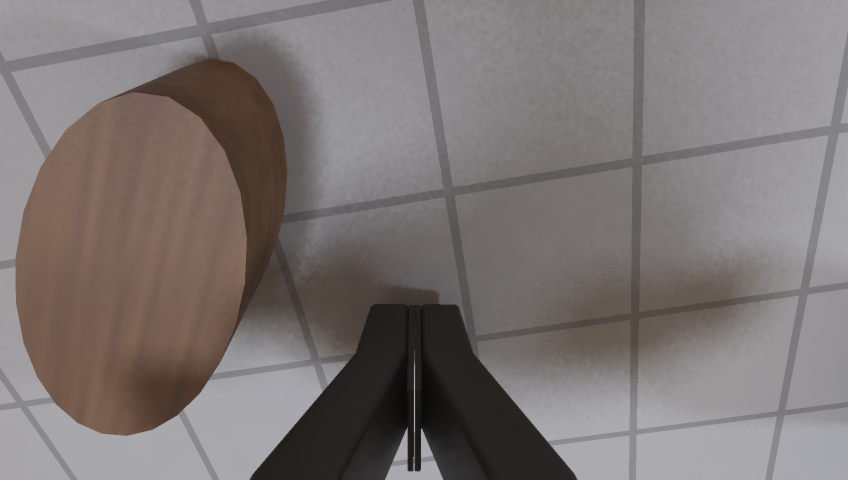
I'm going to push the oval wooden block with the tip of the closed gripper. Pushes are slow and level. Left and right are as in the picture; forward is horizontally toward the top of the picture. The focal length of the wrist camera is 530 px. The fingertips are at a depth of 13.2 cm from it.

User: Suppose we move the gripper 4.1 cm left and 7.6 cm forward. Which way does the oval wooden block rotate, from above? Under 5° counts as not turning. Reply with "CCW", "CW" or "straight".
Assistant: CCW

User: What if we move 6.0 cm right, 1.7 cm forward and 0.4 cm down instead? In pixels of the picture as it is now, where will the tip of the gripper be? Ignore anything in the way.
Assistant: (663, 273)
